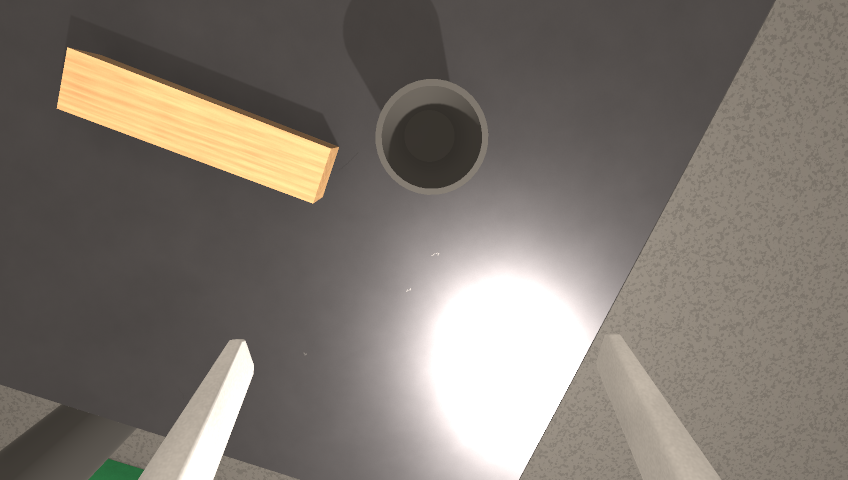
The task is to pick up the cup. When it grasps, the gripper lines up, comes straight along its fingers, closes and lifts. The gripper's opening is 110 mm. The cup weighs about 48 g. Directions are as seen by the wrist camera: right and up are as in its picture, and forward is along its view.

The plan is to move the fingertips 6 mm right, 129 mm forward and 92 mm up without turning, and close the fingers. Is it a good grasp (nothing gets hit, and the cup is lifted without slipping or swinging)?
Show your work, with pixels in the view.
Open fingertips: (344, 147) and (525, 144)
Their height above the table: 65 mm
Way in: clear.
The fingers overlap it by 25 mm from their tips.
Width at the pads: 61 mm
Once gripped, the pads press on it about 10° from head-on.
Weight: about 48 g
Center of mass: (430, 137)
The pads can hold that.
Answer: Yes.
